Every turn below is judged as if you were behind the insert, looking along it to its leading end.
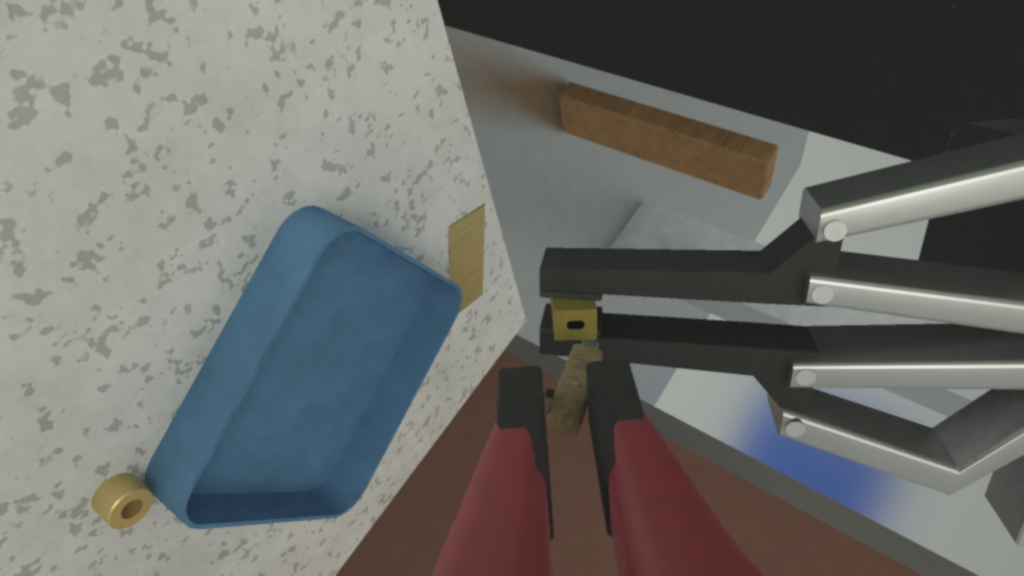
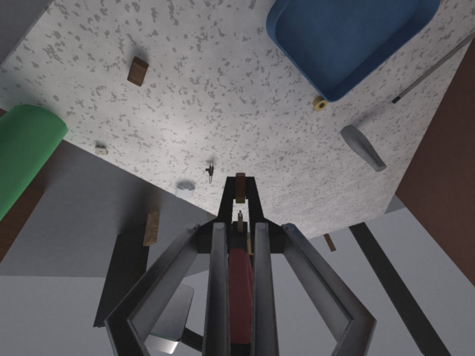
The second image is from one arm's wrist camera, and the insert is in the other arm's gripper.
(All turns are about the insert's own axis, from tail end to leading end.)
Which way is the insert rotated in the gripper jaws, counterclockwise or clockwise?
clockwise
